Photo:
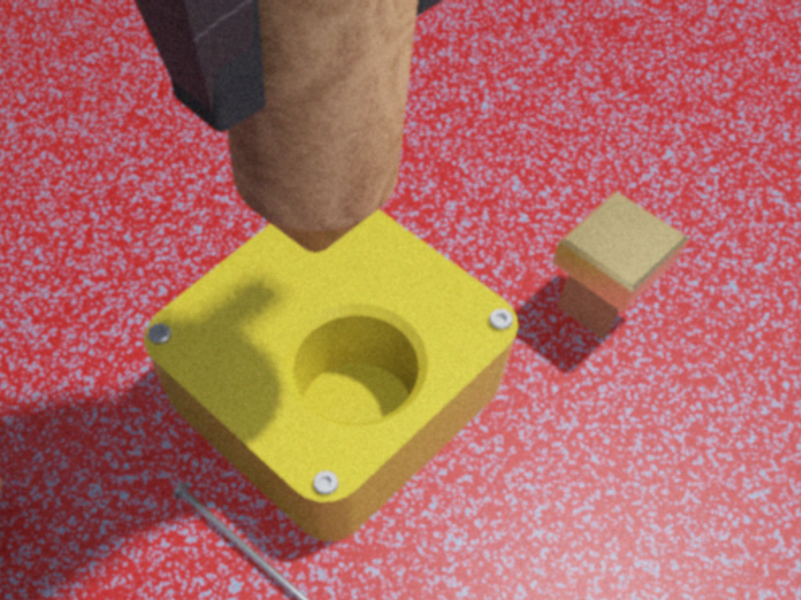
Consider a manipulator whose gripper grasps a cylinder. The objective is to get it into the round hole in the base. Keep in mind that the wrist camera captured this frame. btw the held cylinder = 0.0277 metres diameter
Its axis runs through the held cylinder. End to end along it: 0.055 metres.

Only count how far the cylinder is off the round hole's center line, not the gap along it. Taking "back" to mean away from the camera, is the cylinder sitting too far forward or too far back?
too far back
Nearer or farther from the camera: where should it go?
nearer
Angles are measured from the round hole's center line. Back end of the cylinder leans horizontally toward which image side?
Right
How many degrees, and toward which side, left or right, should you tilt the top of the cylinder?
3 degrees, left
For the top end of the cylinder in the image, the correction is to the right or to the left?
left
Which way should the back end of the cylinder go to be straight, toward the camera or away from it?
Toward the camera, by 3°.
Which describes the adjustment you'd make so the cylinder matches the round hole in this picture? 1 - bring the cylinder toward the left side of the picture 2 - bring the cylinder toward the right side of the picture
2
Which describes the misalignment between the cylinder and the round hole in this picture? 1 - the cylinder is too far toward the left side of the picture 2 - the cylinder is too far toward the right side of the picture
1
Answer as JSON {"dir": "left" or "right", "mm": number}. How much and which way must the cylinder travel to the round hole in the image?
{"dir": "right", "mm": 7.0}
